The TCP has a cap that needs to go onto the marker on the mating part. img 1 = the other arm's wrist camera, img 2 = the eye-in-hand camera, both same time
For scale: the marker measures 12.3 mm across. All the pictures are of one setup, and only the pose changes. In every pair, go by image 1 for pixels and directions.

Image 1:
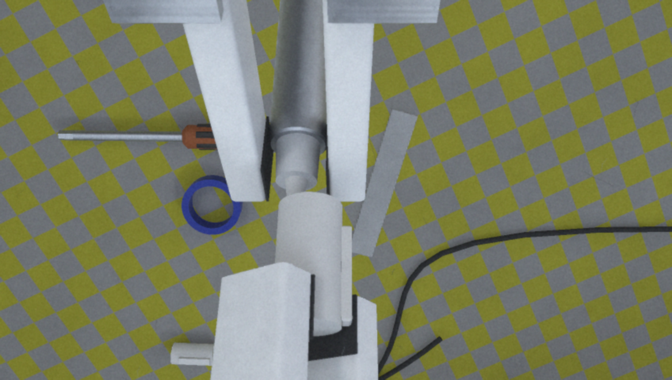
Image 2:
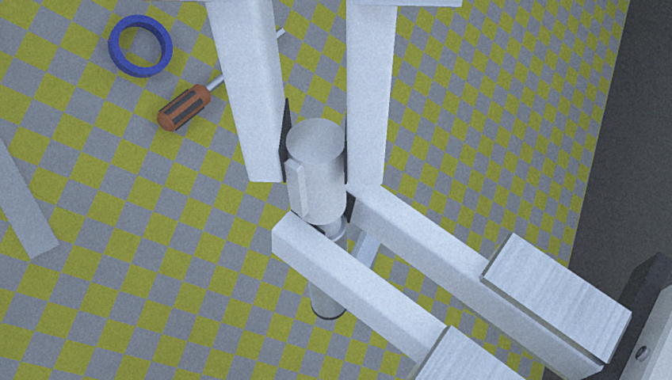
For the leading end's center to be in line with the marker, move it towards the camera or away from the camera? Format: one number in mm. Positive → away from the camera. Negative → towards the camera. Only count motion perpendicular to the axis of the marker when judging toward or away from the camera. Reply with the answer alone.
+3

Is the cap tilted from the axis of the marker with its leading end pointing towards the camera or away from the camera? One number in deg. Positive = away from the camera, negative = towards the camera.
0

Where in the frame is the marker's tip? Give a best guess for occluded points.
(295,206)

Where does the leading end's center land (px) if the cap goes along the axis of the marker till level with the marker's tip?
(310,201)

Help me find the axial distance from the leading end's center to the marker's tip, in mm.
1 mm

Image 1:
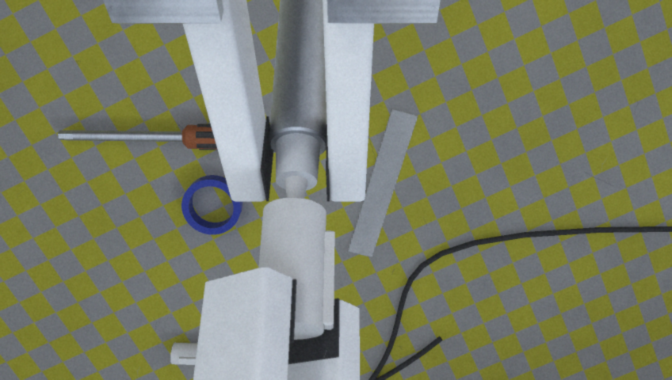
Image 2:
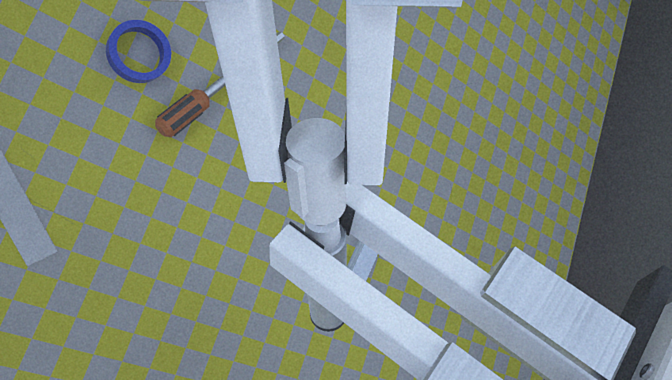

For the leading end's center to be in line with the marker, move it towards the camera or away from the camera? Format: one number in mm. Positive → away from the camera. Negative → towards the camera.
0

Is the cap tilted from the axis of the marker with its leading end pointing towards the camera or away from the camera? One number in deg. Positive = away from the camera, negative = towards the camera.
0

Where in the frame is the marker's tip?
(295,206)

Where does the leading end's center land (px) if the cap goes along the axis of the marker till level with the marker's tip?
(295,206)

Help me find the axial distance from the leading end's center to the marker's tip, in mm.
1 mm

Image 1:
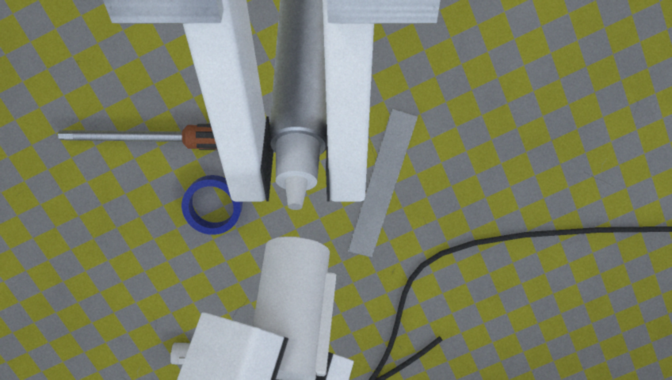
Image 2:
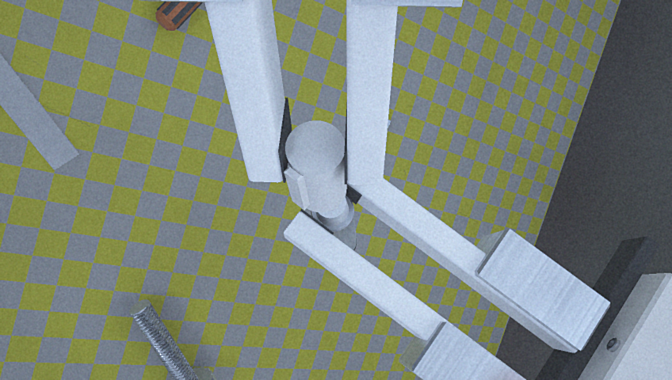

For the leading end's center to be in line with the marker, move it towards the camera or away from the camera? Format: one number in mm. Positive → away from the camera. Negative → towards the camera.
-1

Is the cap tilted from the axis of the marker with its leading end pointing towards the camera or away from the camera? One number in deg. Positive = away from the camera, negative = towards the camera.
-3

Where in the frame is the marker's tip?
(295,206)

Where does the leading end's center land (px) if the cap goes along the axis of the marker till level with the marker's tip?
(299,209)

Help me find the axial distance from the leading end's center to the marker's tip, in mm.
11 mm

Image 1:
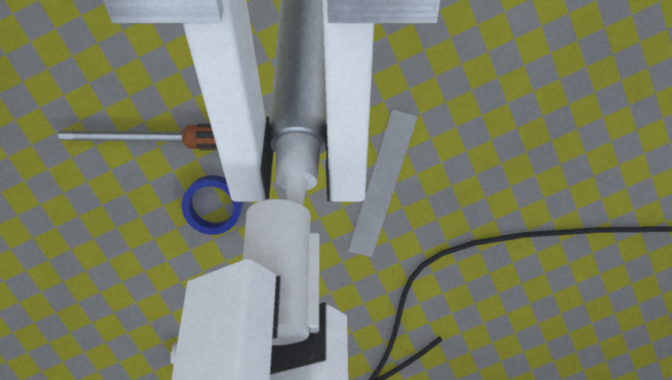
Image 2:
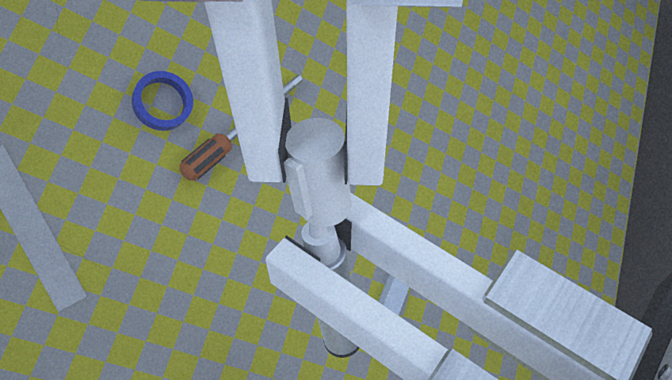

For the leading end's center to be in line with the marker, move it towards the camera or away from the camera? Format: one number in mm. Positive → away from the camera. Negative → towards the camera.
+1

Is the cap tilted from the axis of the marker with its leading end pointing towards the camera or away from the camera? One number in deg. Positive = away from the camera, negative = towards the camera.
+3

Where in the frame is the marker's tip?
(295,206)

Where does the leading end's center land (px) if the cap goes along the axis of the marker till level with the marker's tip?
(279,203)

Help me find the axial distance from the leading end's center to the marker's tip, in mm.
3 mm

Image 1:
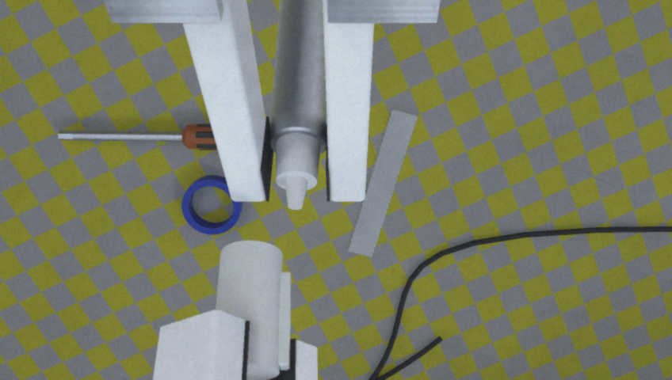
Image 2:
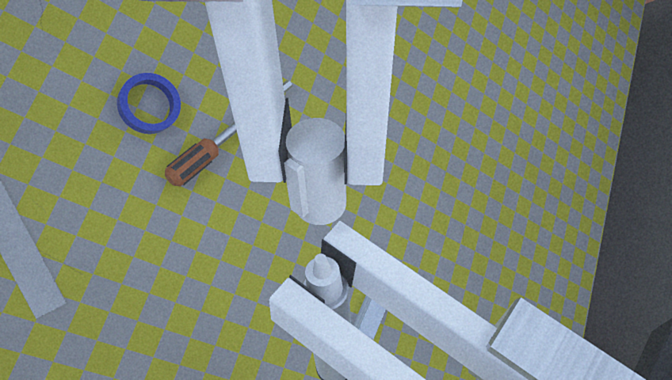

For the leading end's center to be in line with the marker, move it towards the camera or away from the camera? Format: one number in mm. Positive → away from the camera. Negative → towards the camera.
-10

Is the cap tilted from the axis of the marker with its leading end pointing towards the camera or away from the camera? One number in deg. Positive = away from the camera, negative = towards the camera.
+4

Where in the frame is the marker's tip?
(295,206)

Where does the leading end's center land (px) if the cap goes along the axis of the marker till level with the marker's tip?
(254,220)

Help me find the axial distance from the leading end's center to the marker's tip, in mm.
10 mm
